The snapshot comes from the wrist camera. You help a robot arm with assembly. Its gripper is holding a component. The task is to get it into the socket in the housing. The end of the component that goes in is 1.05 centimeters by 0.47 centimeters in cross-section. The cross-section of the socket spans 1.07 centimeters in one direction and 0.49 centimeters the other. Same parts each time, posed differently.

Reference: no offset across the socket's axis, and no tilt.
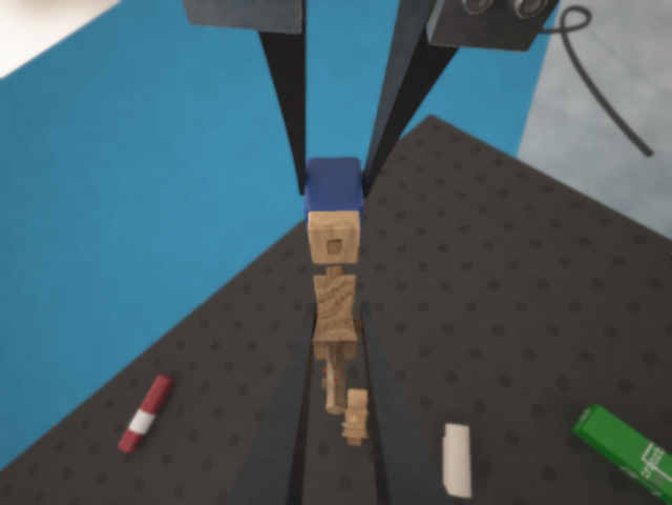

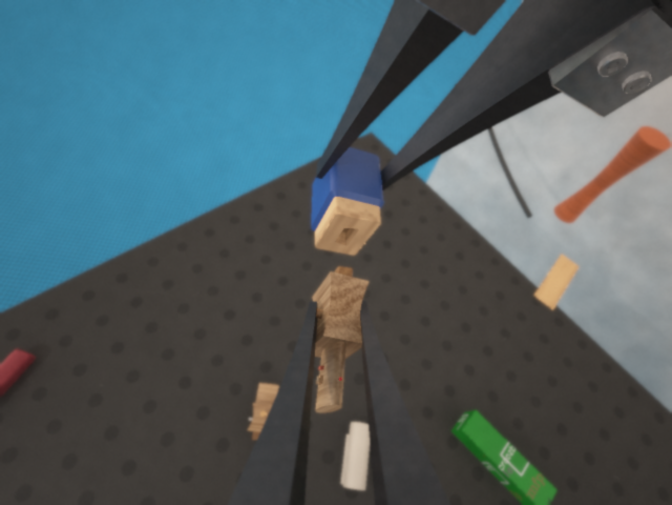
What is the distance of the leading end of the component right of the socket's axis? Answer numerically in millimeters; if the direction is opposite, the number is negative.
-2.2
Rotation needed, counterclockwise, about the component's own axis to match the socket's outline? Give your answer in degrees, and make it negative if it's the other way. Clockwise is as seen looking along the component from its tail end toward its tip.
-1
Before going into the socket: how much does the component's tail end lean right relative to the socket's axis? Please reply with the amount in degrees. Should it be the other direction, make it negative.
-6
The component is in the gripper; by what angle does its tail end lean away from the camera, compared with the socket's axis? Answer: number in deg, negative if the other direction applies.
-2
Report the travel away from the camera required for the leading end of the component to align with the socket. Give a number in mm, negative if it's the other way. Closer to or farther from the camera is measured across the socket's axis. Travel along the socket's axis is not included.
-0.9
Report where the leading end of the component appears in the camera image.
(340, 273)

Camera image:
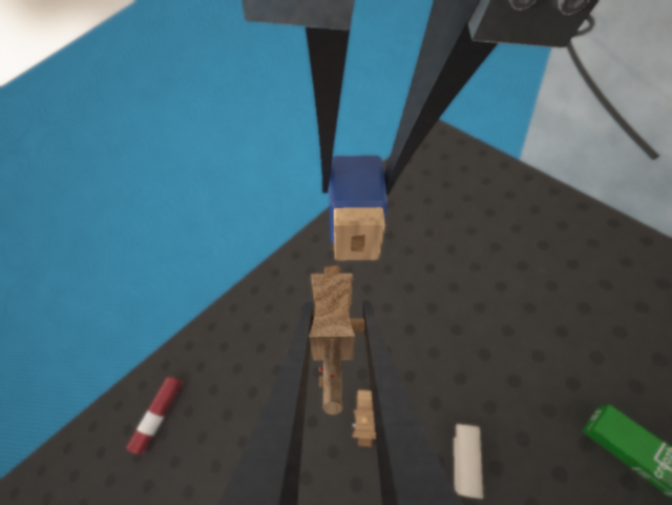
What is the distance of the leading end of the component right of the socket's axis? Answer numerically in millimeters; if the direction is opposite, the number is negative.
-8.8
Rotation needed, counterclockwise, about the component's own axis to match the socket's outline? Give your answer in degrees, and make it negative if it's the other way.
0
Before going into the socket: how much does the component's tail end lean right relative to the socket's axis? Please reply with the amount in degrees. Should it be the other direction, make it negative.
0
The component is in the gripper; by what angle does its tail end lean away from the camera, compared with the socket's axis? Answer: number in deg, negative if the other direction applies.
-3
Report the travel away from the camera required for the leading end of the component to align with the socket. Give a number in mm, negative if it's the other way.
0.2
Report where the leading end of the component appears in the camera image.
(332, 274)

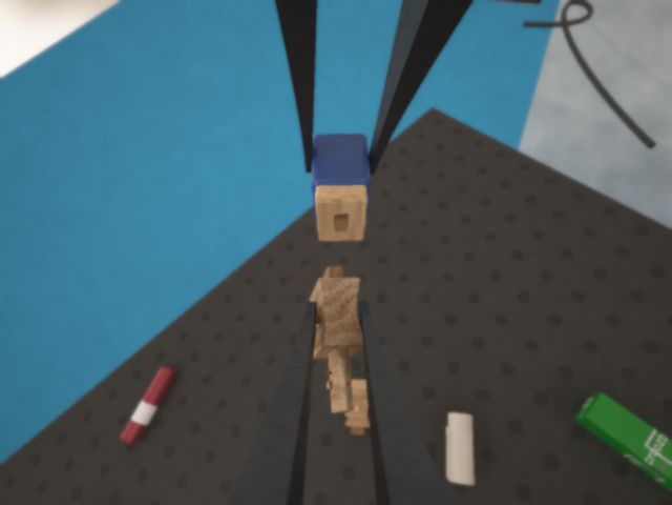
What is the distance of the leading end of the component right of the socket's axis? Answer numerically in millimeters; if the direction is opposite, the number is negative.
-3.3
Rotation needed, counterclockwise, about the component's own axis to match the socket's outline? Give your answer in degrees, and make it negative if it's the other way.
13
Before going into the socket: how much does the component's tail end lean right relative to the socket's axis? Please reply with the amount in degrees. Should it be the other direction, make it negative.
4
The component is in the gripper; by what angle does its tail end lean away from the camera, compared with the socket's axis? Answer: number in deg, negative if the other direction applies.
5
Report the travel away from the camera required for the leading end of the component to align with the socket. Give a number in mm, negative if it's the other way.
-3.0
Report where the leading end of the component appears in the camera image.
(332, 272)
